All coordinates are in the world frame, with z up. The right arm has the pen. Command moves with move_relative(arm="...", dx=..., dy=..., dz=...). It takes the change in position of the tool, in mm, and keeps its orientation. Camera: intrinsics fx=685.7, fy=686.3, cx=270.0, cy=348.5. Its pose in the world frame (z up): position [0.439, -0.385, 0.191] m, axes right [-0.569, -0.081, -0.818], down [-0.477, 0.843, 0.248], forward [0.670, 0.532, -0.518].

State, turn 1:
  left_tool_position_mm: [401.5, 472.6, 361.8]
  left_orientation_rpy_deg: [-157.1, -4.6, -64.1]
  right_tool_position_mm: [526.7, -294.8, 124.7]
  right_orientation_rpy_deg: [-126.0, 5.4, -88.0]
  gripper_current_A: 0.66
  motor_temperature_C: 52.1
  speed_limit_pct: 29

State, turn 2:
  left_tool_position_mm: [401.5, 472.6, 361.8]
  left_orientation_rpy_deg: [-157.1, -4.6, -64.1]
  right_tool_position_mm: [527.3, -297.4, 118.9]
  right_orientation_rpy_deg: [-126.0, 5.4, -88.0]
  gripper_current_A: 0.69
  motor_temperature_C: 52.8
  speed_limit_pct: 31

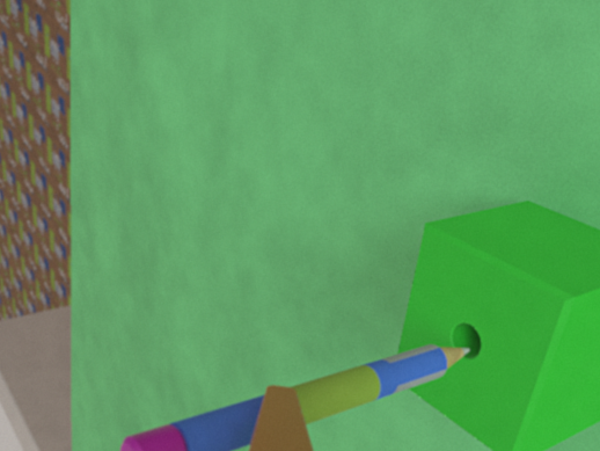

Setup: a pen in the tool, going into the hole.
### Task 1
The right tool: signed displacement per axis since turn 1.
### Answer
[0.6, -2.6, -5.8]
